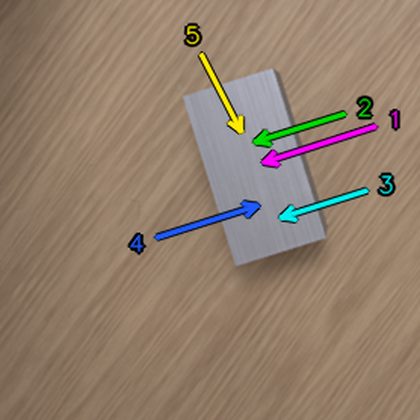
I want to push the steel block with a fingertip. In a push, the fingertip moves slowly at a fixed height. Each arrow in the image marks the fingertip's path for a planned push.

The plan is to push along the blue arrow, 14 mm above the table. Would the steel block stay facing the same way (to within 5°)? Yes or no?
No

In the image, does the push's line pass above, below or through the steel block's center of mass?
Below it

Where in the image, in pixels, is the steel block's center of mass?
[258, 164]

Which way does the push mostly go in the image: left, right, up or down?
right
